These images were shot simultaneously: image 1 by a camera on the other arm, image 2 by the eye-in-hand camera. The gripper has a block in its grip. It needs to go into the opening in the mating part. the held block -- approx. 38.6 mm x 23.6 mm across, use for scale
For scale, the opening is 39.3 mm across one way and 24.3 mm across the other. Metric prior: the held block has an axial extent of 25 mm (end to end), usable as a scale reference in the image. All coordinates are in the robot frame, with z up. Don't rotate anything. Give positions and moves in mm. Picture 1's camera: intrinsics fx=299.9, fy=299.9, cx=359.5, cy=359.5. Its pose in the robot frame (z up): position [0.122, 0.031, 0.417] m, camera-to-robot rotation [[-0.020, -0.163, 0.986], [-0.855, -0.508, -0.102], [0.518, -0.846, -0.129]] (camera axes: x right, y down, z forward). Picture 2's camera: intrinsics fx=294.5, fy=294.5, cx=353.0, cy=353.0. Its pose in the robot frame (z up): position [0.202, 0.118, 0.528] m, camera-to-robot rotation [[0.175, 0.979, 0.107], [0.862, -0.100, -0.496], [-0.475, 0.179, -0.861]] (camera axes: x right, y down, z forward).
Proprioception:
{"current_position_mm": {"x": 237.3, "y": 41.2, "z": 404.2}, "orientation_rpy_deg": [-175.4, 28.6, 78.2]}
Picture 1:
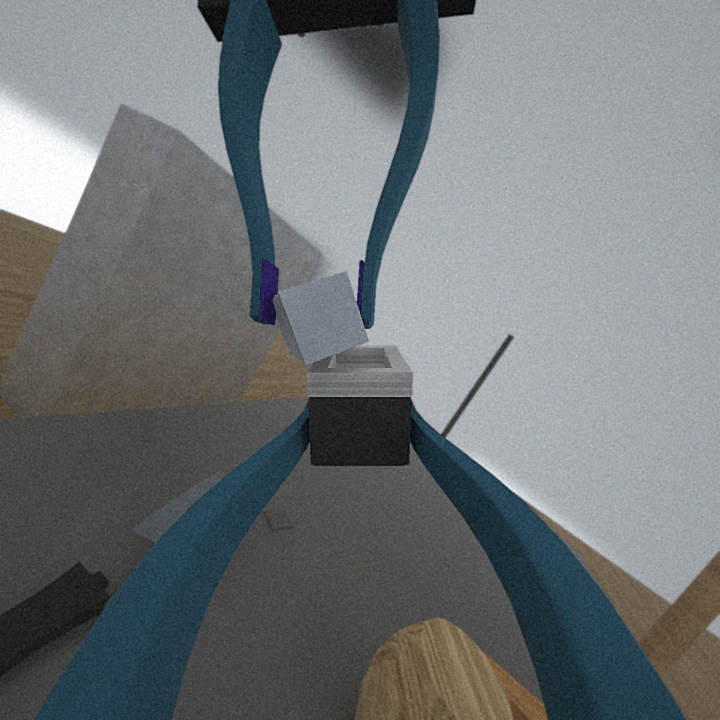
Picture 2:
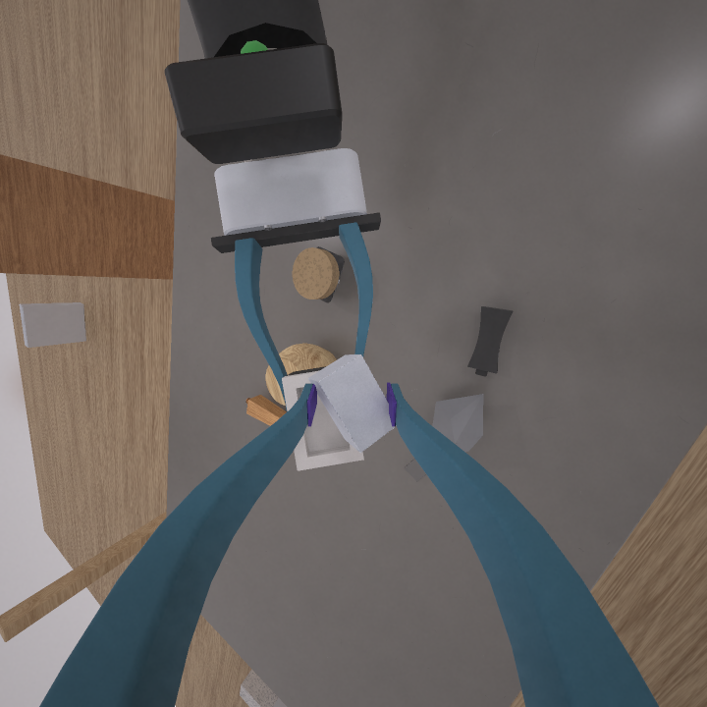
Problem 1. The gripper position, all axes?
{"x": 237.3, "y": 41.2, "z": 404.2}

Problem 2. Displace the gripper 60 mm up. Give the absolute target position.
{"x": 237.3, "y": 41.2, "z": 464.2}
